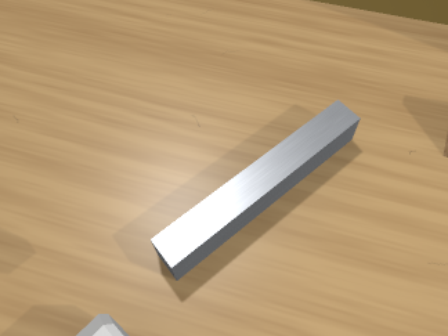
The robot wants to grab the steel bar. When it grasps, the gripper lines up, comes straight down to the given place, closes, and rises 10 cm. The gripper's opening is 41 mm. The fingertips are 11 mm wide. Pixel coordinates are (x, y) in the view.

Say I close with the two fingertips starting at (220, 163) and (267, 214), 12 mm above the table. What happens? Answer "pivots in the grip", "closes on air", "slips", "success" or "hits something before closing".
success
